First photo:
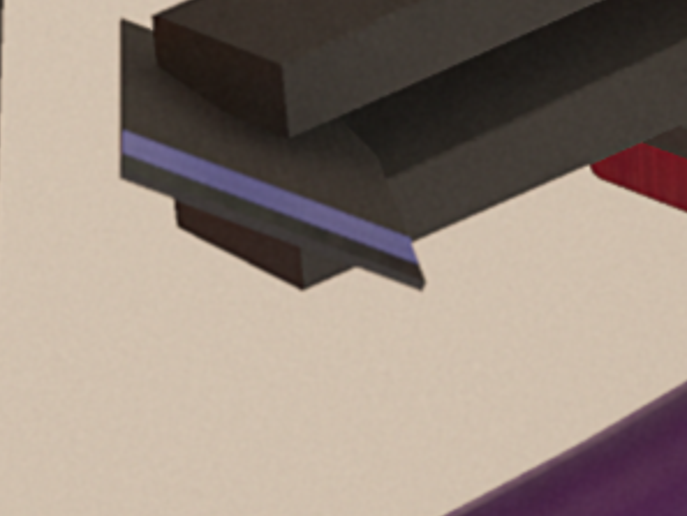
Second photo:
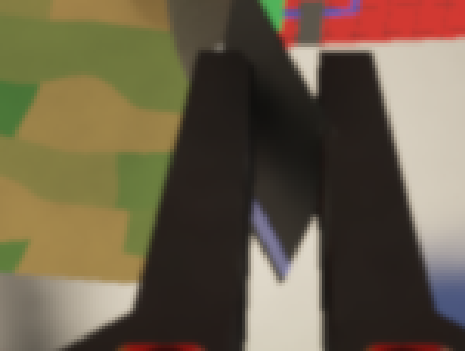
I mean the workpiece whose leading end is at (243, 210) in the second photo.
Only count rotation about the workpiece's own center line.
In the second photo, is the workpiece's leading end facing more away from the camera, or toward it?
Away

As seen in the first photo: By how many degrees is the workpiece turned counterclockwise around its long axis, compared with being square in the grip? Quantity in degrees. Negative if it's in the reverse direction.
-28

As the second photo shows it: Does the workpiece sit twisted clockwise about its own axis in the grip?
No

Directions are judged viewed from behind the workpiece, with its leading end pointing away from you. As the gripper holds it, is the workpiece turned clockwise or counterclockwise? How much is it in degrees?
Counterclockwise, 28 degrees
